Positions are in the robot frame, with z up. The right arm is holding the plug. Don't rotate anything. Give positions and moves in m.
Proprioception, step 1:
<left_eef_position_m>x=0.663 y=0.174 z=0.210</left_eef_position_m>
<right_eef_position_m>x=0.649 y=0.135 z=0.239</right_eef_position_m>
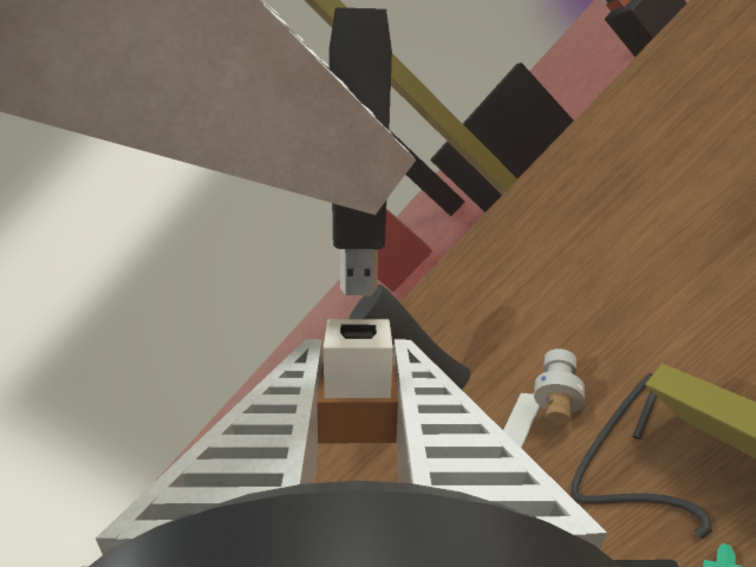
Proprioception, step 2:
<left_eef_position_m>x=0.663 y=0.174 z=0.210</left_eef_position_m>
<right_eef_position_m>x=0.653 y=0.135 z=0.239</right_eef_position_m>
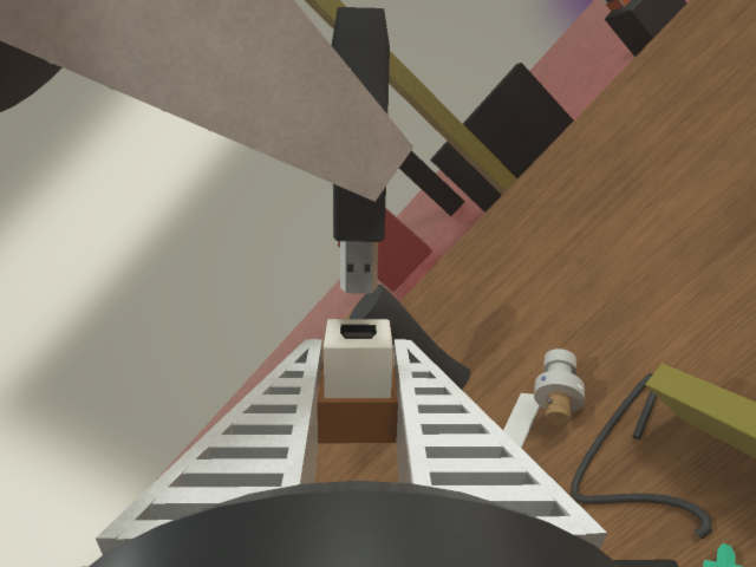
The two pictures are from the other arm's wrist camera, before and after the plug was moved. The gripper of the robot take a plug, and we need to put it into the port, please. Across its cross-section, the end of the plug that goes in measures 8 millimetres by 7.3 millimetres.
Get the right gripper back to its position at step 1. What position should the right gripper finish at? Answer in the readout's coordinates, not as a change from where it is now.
x=0.649 y=0.135 z=0.239
